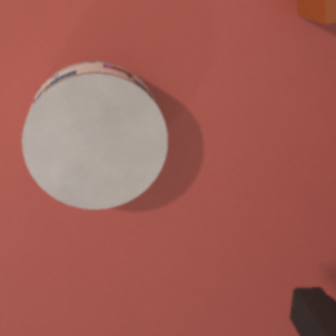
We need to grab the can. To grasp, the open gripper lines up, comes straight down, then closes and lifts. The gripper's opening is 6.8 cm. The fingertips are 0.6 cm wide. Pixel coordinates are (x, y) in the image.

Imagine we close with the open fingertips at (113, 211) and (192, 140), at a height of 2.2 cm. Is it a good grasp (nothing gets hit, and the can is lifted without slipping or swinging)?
No.
